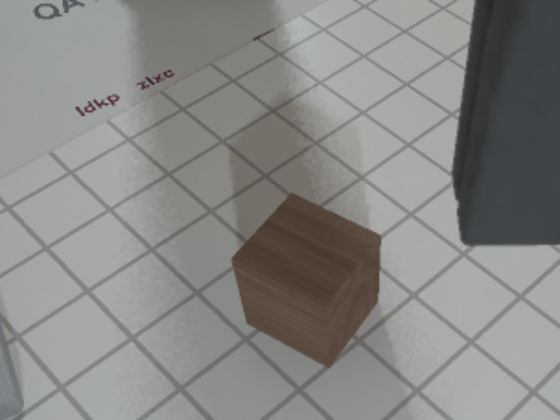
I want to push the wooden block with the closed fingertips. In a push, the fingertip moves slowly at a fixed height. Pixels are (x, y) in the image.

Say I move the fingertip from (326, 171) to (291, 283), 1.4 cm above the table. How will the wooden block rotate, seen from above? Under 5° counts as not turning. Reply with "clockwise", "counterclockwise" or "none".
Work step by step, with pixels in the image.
In the image, it goes mostly down.
The center of mass is at (310, 281). Projected to the push's height, it's at (311, 290).
The push's line passes left of the center of mass.
Pushing down, left of the center of mass, turns it counterclockwise.
Answer: counterclockwise
